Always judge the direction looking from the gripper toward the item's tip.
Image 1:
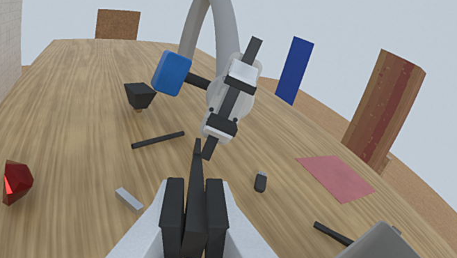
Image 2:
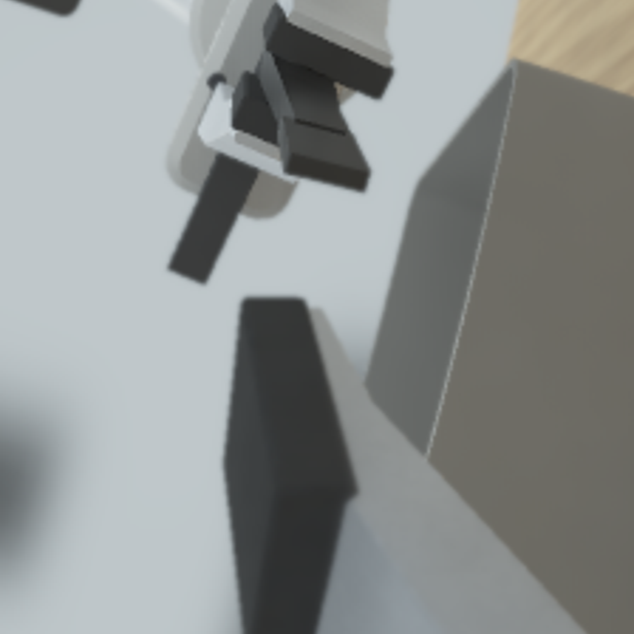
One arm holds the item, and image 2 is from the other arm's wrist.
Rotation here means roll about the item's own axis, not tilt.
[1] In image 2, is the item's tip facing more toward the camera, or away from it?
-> Toward
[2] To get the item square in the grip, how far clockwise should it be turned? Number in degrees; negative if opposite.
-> -10
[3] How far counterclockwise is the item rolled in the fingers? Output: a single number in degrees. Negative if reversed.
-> -10
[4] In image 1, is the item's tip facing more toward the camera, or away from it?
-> Away
